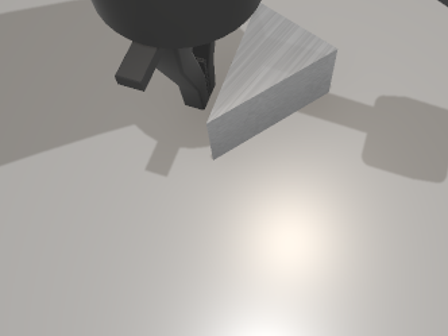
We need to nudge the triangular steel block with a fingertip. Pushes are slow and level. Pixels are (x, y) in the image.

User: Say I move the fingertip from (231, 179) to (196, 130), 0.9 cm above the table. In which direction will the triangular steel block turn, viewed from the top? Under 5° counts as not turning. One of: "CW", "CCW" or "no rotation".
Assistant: CW
